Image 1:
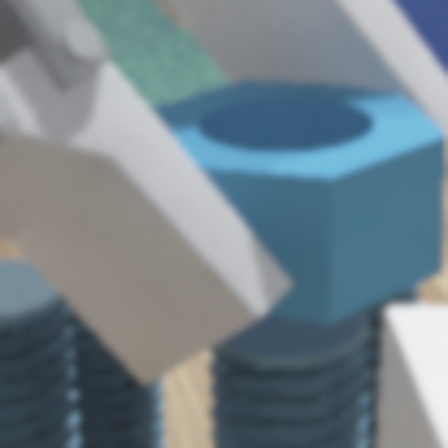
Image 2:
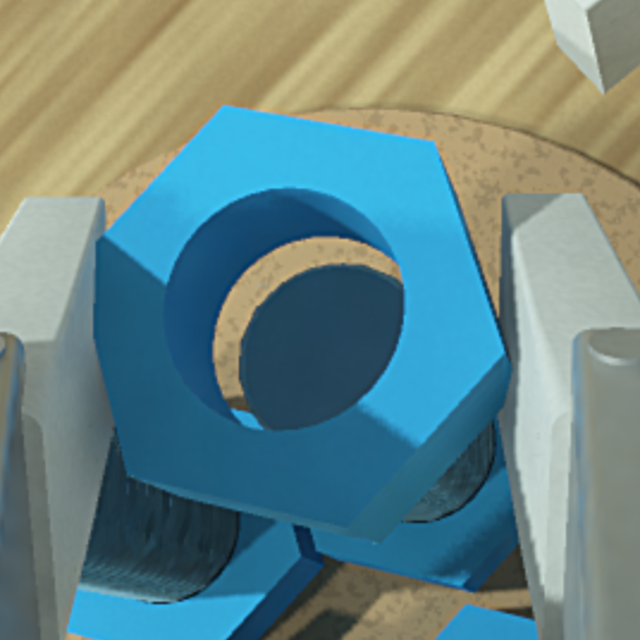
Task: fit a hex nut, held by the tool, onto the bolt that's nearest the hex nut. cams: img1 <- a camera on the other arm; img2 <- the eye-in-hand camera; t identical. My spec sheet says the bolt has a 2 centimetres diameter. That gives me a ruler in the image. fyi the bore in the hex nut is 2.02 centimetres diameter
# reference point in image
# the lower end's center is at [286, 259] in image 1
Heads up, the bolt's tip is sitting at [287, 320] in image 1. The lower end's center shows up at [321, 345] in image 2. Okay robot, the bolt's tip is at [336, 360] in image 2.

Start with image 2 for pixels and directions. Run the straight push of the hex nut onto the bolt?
Yes. It's lined up and straight, so push it straight on.

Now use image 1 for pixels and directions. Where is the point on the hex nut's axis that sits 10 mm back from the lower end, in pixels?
[285, 180]

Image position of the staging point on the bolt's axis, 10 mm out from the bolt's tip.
[286, 244]

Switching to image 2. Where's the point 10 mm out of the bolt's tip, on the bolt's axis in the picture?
[317, 340]

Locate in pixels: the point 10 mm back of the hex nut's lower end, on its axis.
[299, 323]

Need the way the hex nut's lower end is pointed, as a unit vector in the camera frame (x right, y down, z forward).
[0.21, 0.30, 0.93]

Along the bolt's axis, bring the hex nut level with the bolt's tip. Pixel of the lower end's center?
[336, 360]

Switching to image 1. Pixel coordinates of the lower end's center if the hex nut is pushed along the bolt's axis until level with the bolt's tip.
[286, 320]

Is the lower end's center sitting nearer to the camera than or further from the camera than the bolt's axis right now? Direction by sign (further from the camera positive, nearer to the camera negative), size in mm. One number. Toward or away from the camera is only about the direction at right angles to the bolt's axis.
0.0

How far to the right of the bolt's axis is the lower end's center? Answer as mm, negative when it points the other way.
-0.1
